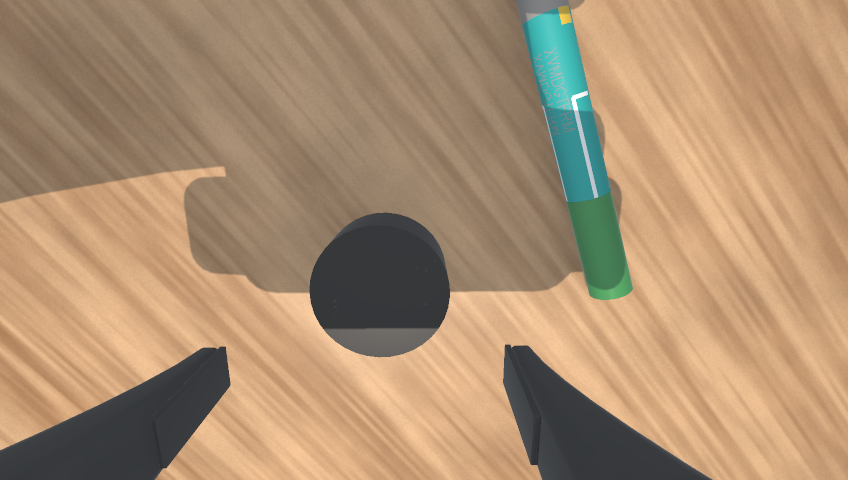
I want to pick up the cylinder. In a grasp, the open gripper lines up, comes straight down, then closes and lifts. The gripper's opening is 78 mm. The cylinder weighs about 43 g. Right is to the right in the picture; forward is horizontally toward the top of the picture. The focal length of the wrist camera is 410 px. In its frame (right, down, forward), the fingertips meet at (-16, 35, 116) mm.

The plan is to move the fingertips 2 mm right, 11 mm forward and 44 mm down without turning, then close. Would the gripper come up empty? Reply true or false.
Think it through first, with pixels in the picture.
Open fingertips: (284, 277) and (487, 275)
Their height above the table: 12 mm
Way in: clear.
The fingers overlap it by 13 mm from their tips.
Width at the pads: 48 mm
Once gripped, the pads press on it head-on.
Weight: about 43 g
Center of mass: (383, 282), 2 mm horizontally from the middle of where it's gripped
The pads can hold that.
Answer: false
